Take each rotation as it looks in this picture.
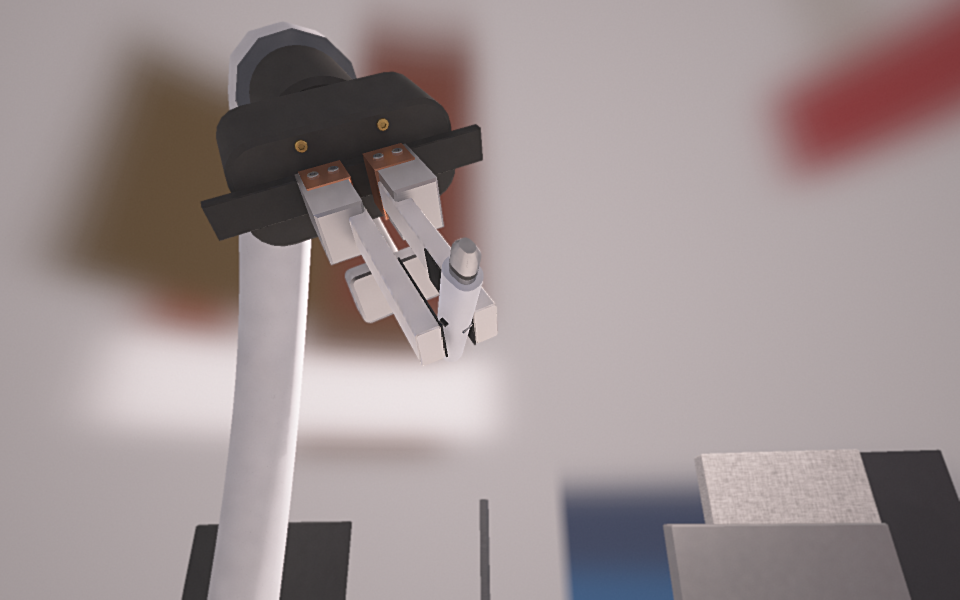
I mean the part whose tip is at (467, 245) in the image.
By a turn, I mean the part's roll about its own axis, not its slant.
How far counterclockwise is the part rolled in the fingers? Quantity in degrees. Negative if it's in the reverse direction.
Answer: 19.8
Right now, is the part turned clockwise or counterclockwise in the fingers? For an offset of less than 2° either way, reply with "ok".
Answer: Counterclockwise
